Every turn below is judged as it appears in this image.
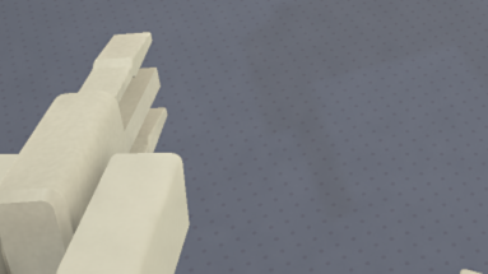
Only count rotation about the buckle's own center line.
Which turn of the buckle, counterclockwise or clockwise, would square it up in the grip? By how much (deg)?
Clockwise, 5°
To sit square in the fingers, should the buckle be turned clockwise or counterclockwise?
Clockwise
